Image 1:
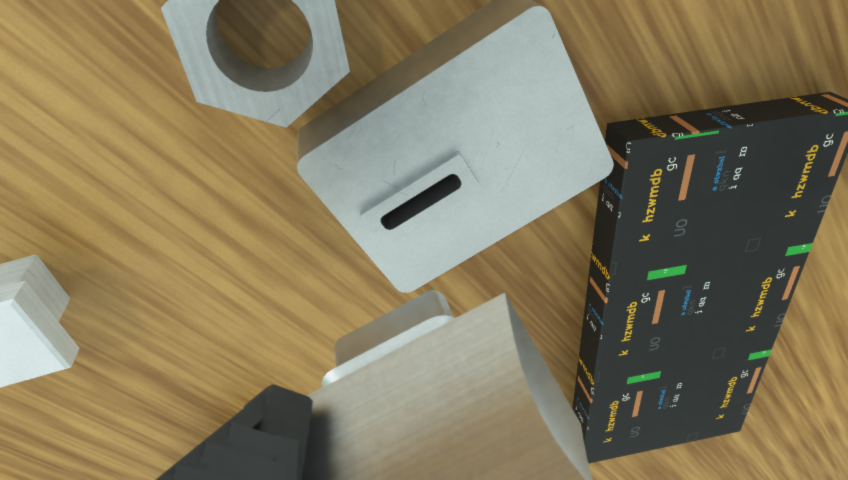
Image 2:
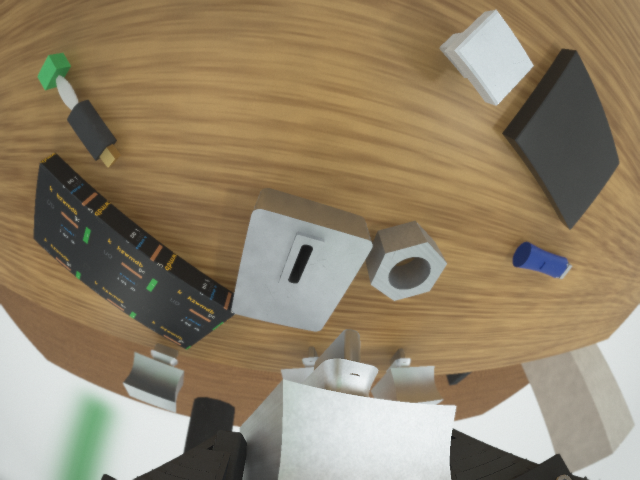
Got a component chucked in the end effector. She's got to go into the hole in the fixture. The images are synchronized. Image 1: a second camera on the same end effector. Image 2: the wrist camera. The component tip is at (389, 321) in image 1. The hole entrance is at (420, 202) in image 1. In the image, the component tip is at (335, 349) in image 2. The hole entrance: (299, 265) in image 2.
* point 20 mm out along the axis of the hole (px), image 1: (434, 240)
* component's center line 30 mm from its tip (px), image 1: (421, 449)
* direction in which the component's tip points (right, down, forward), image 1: [-0.23, -0.60, 0.77]
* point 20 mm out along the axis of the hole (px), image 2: (298, 296)
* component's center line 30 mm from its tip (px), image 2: (331, 438)
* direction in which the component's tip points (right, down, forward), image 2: [0.07, -0.57, 0.82]
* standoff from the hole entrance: 51.3 mm
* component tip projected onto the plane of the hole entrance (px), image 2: (328, 251)
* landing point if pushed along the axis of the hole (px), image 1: (365, 201)

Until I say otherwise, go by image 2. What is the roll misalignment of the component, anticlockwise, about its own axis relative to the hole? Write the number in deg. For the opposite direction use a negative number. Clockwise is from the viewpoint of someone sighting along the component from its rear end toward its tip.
-4

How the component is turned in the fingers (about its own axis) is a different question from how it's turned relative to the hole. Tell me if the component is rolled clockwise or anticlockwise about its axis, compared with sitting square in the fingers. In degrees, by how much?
clockwise, 25 degrees

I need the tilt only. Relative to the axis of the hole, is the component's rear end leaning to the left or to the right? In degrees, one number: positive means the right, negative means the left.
-5

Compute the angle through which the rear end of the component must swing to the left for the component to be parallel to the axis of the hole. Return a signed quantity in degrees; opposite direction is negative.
-5

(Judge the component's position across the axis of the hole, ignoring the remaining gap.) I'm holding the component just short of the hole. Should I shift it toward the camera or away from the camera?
I should shift it away from the camera.

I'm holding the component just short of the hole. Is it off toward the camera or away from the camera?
It's off toward the camera.

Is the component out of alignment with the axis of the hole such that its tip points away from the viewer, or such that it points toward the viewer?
away

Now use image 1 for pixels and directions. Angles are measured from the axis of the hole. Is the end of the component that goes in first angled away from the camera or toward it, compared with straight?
toward

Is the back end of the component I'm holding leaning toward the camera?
No.

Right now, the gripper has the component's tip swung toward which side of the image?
Left

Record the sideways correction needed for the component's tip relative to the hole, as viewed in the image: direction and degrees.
Right, 2°
